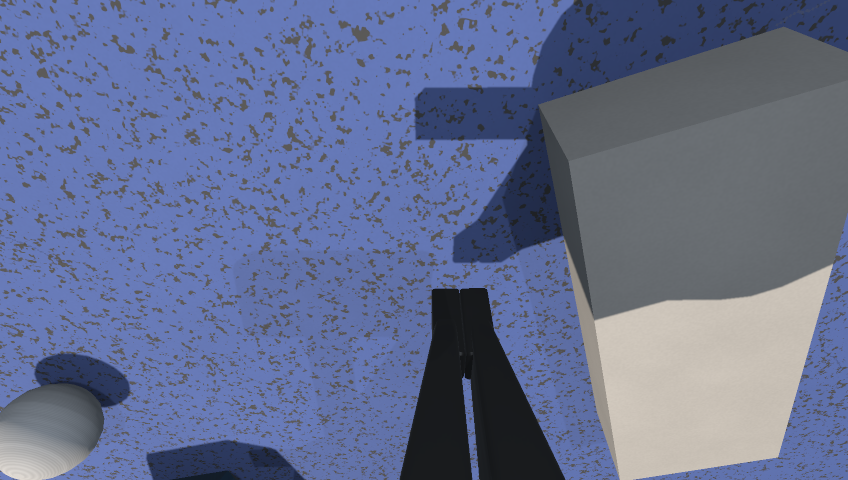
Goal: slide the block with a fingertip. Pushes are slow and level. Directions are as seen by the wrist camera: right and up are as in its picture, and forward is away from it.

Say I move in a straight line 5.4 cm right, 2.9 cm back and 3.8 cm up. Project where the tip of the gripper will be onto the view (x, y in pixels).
(727, 136)

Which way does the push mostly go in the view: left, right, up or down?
right

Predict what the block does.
It slides, and turns clockwise by about 30° (seen from above).
